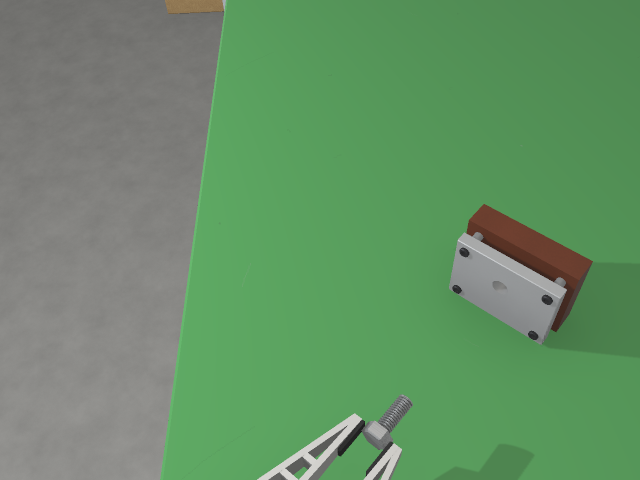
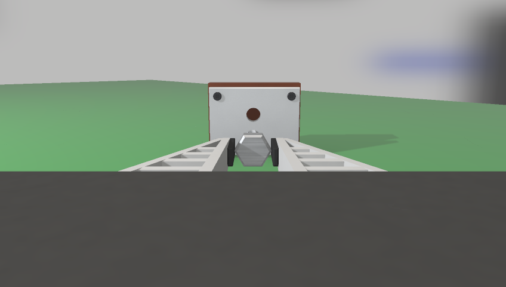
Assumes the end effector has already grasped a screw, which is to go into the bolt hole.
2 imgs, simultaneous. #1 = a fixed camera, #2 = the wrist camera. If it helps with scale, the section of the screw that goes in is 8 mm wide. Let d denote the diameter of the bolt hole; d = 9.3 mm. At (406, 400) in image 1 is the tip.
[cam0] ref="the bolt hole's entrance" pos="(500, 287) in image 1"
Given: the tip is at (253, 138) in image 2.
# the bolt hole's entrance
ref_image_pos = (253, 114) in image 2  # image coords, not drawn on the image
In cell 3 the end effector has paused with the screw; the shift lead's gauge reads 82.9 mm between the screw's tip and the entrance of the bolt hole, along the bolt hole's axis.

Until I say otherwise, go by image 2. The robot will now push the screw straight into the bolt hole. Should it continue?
Yes. It's lined up and straight, so slide it straight in.
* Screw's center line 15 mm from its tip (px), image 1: (387, 423)
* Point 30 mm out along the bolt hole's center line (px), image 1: (468, 325)
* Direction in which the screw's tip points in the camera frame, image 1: [0.65, -0.61, 0.45]
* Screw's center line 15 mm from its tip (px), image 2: (253, 145)
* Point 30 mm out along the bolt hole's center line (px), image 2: (253, 121)
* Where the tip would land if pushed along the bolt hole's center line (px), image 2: (252, 114)
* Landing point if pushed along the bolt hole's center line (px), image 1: (499, 286)
